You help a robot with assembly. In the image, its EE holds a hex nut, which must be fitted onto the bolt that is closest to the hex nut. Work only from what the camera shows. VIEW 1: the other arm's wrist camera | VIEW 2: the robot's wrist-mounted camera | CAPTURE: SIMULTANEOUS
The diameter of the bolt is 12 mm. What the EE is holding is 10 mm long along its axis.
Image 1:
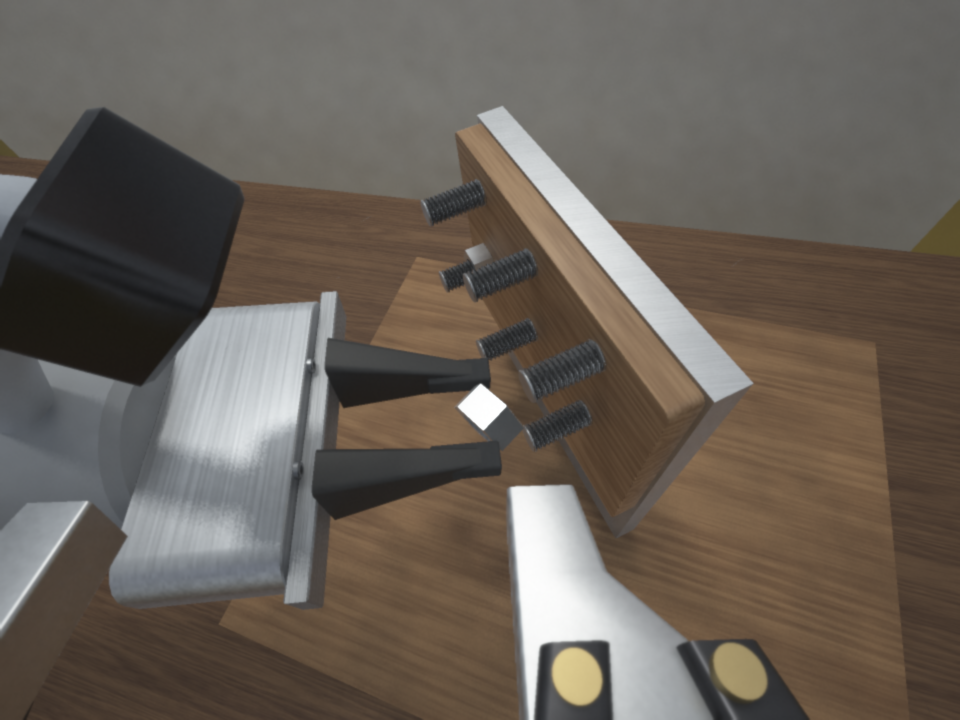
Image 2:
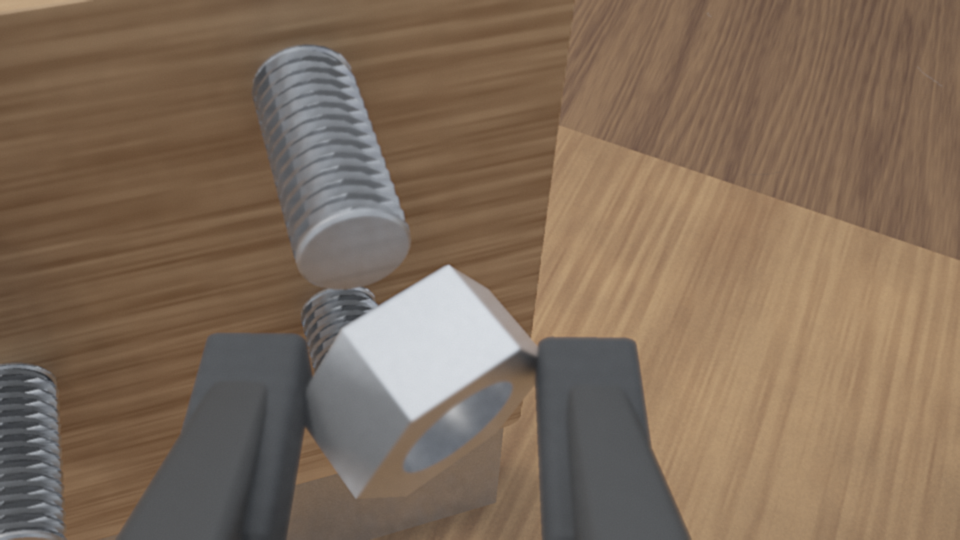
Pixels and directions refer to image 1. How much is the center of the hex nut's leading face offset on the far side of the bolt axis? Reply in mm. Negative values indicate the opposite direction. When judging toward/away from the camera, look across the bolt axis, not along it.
1

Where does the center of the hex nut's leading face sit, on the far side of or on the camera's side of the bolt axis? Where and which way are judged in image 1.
Far side

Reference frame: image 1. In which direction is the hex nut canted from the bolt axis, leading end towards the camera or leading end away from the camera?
Away

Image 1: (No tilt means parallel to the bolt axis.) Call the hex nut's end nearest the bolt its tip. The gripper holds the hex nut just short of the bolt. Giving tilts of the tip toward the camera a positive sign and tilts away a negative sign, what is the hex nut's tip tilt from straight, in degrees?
-2.1°

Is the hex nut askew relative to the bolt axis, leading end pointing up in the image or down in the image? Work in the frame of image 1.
Up

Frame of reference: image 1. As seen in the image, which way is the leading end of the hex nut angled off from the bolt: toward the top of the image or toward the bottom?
top
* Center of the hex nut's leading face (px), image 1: (499, 405)
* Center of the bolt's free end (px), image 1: (525, 387)
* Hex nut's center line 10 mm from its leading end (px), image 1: (477, 428)
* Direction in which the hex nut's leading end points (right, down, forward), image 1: [0.69, -0.69, 0.19]
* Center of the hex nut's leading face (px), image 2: (393, 345)
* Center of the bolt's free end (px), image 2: (355, 254)
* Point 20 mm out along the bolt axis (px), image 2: (409, 426)
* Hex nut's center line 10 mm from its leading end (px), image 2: (457, 426)
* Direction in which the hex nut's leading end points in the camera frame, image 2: [-0.61, -0.71, 0.36]
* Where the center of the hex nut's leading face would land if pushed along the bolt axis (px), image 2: (368, 264)
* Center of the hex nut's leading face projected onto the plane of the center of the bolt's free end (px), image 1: (527, 392)

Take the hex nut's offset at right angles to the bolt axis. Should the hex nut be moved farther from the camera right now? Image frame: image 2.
No
